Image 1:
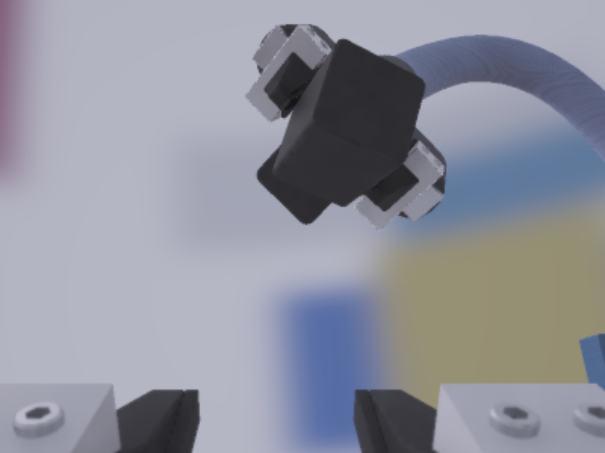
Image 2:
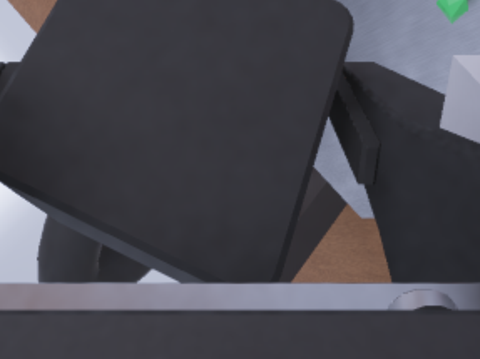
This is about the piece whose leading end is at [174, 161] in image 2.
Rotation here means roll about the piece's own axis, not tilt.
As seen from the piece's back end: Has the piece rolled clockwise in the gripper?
yes
